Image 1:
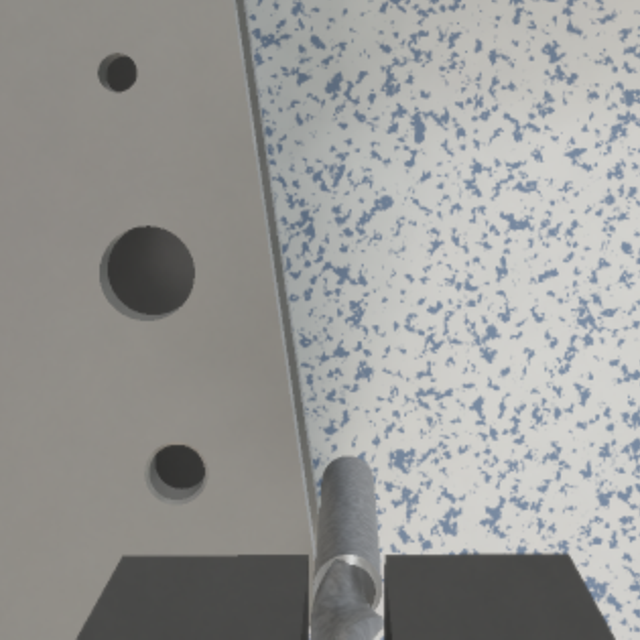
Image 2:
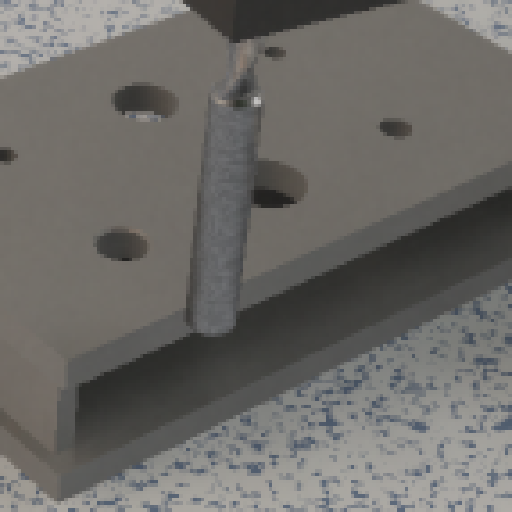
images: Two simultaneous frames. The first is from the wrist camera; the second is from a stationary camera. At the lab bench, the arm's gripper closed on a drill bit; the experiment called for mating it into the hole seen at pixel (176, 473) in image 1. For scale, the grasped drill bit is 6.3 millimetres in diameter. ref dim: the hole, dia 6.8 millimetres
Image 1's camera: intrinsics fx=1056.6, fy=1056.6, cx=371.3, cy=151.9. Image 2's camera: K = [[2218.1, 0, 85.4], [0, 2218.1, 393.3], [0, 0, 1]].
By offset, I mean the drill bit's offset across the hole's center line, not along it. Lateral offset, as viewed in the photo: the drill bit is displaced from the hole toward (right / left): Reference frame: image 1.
Right
